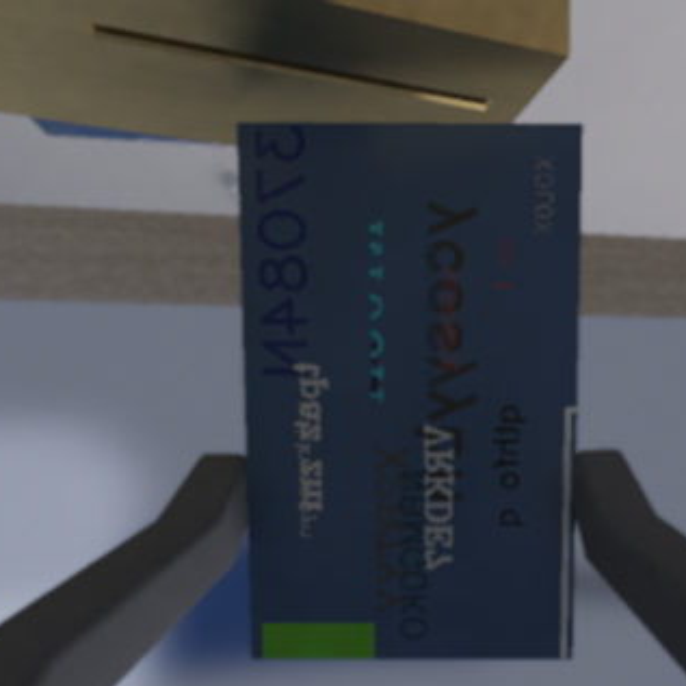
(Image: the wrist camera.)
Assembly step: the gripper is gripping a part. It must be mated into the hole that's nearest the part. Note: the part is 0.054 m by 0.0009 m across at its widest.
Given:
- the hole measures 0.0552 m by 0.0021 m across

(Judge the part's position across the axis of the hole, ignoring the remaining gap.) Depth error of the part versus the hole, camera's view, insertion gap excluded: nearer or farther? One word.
farther

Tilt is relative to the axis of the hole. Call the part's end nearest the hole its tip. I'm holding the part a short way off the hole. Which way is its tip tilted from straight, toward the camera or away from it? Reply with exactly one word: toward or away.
away

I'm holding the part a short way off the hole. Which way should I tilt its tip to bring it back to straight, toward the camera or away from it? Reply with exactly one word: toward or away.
toward

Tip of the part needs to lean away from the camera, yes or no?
No

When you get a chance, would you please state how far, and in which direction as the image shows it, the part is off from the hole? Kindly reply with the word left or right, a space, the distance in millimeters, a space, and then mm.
right 14.7 mm

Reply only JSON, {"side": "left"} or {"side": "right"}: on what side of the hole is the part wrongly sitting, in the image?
{"side": "right"}

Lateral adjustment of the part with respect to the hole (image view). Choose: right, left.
Left

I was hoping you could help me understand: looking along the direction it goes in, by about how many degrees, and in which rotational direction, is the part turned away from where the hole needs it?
19° counterclockwise
